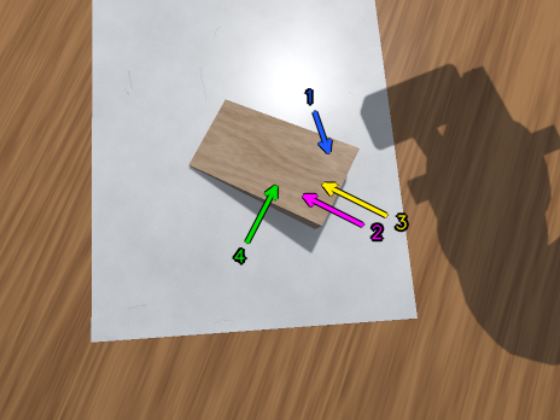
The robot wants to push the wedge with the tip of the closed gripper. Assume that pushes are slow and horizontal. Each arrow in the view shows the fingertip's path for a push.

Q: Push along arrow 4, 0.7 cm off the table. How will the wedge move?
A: It slides along with almost no turn.
